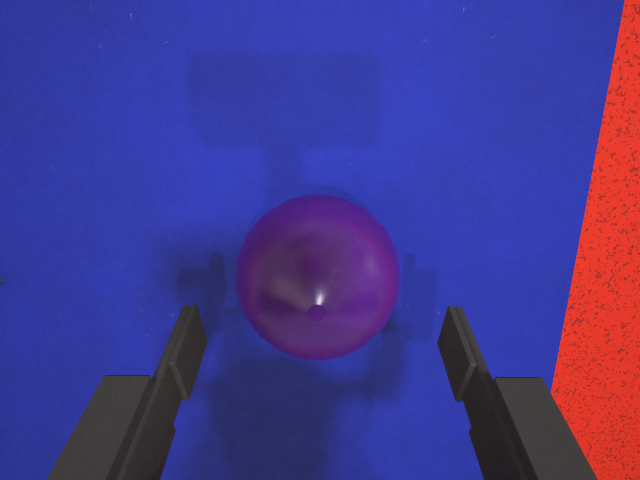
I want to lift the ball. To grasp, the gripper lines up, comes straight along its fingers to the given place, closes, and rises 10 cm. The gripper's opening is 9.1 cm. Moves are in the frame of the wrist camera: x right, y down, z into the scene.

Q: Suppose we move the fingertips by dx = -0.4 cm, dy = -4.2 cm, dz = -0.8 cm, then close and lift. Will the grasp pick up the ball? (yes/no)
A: no
